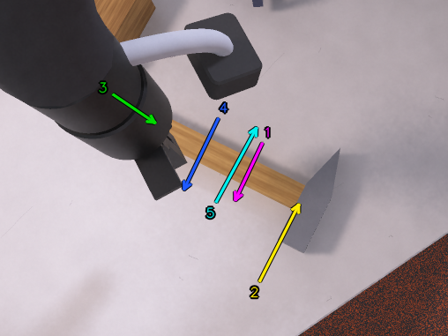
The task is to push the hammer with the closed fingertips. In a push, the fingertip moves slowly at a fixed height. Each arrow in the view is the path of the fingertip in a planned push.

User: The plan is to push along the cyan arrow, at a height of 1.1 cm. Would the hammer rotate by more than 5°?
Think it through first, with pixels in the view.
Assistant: The push goes from [216, 201] to [256, 128].
In the view, it goes mostly up.
The center of mass is at [300, 202].
The push's line passes left of the center of mass.
Pushing up, left of the center of mass, turns it clockwise.
Answer: Yes
